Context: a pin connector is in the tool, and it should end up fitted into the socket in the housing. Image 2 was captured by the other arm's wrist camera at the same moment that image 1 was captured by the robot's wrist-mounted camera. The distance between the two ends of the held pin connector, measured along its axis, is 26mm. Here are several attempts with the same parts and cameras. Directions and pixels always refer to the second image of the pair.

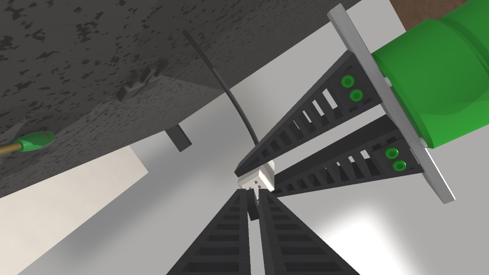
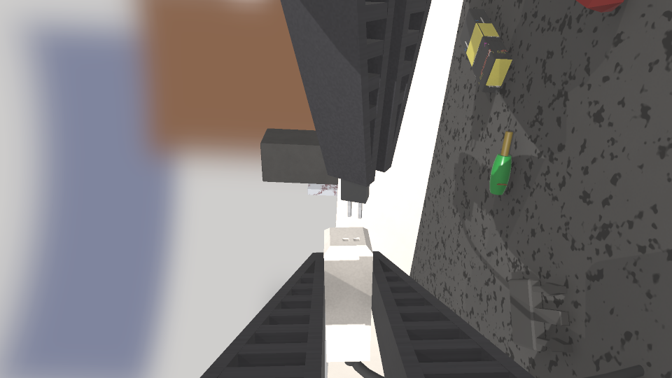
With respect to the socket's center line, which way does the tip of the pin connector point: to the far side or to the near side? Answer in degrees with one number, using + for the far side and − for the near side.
8.1
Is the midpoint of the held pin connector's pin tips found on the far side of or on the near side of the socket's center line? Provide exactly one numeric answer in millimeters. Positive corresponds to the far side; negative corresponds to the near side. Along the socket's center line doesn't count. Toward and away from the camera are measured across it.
3
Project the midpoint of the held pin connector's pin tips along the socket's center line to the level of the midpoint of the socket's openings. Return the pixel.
[354, 235]
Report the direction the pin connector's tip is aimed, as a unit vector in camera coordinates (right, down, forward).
[0.01, 0.87, 0.50]
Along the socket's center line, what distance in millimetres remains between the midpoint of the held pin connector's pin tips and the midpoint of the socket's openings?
7 mm

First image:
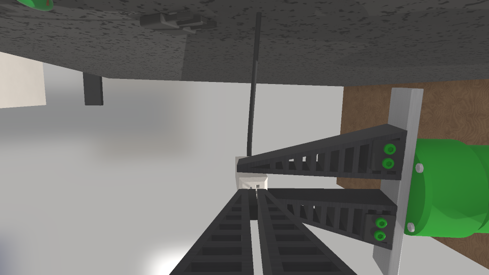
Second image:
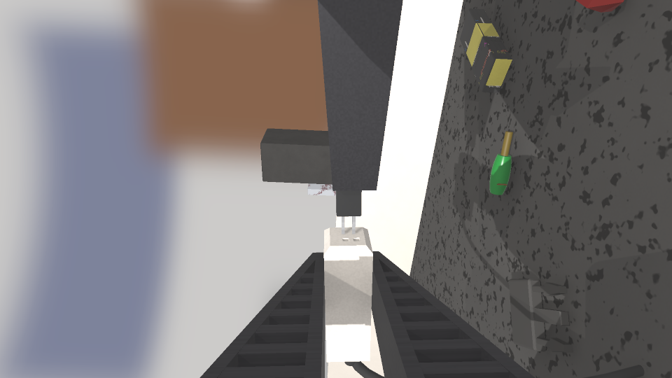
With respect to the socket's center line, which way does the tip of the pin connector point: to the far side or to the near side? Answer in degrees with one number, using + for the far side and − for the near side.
-3.8
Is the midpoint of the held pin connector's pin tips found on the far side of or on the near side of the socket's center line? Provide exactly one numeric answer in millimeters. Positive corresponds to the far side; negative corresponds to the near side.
4
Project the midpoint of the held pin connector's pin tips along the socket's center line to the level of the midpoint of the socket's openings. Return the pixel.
[348, 234]
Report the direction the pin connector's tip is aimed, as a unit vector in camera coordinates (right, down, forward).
[0.01, 0.95, 0.31]
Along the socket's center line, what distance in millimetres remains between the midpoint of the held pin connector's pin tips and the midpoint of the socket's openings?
0 mm

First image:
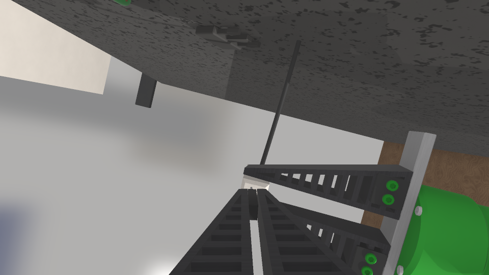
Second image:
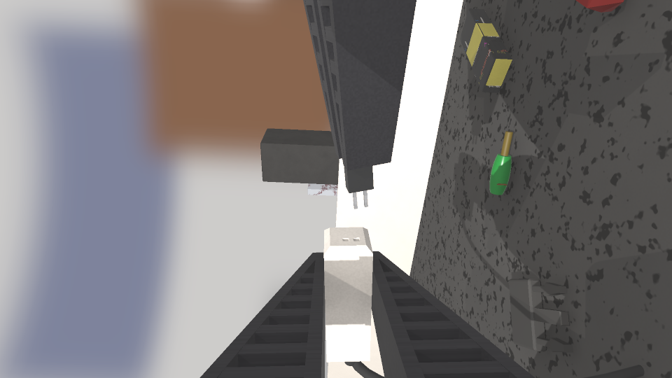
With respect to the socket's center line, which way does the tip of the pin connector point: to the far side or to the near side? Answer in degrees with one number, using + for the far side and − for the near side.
6.7
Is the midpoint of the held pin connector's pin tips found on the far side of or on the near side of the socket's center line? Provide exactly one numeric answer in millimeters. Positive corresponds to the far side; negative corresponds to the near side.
4
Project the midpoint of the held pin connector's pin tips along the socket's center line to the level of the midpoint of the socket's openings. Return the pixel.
[360, 233]
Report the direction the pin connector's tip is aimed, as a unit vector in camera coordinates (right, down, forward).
[0.09, 0.88, 0.47]
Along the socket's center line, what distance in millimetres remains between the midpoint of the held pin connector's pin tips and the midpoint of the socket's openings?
10 mm

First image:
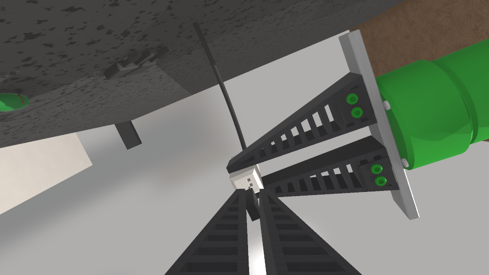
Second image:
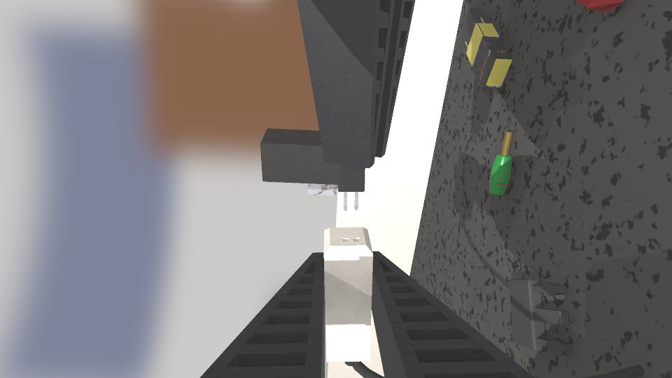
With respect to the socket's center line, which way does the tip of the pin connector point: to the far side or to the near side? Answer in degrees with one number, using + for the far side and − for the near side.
0.1
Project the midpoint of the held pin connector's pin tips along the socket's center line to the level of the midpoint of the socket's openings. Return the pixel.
[350, 239]
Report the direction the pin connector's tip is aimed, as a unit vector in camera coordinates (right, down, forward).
[0.01, 0.93, 0.37]
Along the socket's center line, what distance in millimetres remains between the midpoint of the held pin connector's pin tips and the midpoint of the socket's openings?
11 mm

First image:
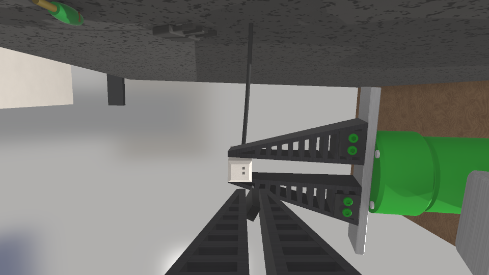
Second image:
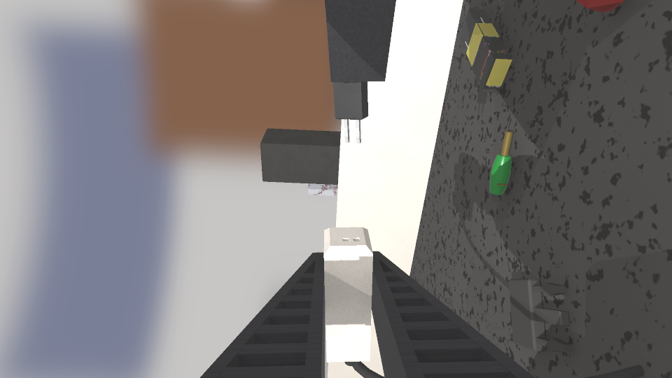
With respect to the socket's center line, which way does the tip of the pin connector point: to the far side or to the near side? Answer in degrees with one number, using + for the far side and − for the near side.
-0.1
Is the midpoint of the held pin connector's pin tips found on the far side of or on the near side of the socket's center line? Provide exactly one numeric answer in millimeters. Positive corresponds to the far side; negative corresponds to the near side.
-4
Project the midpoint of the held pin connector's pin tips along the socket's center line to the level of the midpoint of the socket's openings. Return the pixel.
[352, 245]
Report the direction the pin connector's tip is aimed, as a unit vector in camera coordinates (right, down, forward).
[0.06, 0.93, 0.36]
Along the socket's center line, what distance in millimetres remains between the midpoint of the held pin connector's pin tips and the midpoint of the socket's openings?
33 mm

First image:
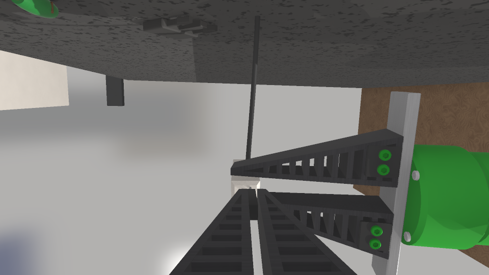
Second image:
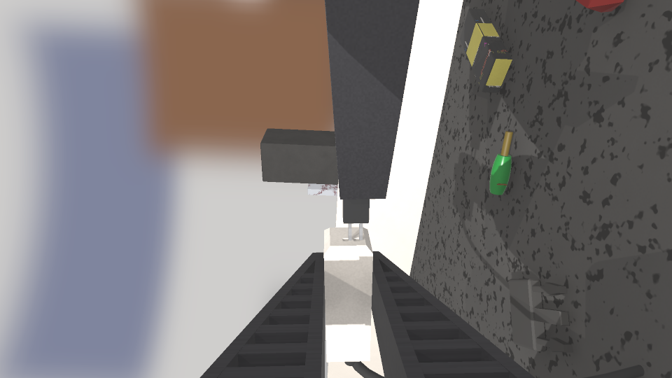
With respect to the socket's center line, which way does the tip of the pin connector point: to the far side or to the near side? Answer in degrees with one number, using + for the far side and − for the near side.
1.2
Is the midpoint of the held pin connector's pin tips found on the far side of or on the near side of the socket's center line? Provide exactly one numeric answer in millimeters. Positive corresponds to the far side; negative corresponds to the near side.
0
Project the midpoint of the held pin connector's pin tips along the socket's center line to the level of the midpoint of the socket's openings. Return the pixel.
[355, 239]
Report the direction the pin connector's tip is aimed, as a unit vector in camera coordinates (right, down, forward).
[0.01, 0.92, 0.39]
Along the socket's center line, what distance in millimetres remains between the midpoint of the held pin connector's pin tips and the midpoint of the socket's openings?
0 mm
